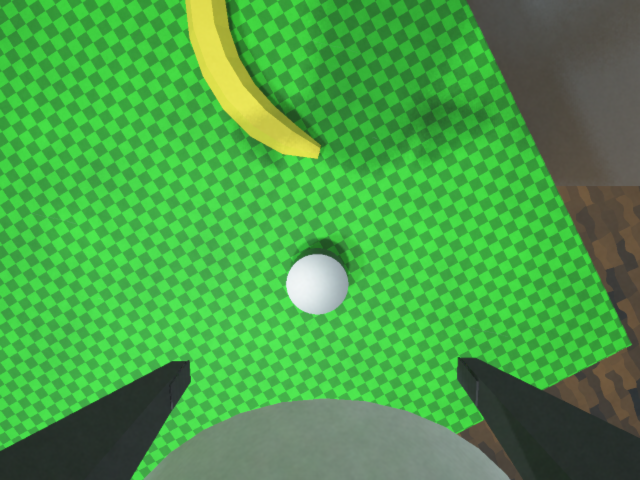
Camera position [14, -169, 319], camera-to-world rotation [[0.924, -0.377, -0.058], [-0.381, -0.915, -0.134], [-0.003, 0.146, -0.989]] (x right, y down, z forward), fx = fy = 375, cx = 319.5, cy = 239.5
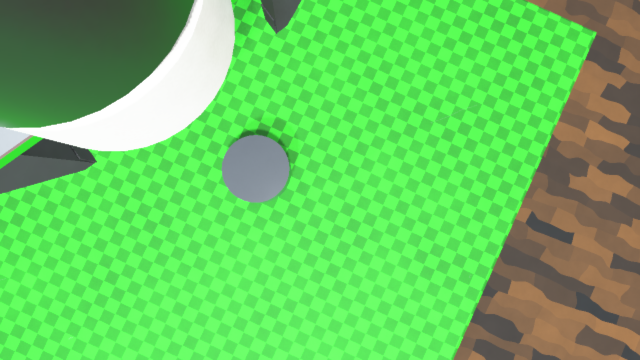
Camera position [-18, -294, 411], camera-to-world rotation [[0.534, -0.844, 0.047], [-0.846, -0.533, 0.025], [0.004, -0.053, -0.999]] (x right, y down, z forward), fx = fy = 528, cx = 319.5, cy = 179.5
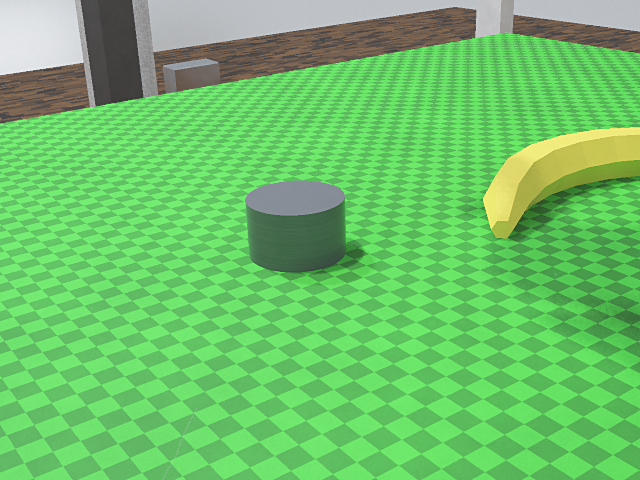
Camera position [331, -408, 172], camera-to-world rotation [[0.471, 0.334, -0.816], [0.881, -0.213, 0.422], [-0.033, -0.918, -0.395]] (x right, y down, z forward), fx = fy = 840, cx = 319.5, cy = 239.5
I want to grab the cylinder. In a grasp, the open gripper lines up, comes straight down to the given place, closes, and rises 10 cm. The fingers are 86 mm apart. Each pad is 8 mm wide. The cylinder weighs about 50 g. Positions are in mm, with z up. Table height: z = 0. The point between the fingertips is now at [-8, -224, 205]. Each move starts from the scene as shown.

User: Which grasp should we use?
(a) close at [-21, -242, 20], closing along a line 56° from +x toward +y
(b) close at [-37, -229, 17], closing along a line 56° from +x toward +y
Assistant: (a)

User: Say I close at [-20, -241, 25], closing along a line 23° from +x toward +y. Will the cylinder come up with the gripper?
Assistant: Yes.

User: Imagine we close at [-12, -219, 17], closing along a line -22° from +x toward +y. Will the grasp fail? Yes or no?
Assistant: Yes

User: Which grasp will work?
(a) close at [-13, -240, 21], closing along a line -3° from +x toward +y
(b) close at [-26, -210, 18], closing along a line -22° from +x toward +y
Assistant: (a)

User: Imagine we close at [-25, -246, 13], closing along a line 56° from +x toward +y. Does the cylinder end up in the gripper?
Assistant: Yes

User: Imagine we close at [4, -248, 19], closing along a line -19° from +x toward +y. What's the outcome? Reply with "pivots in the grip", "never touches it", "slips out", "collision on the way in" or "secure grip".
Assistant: collision on the way in

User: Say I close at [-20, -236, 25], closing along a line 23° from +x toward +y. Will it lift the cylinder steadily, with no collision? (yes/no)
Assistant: yes

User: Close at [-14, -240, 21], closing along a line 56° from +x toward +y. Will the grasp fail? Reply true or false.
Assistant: false
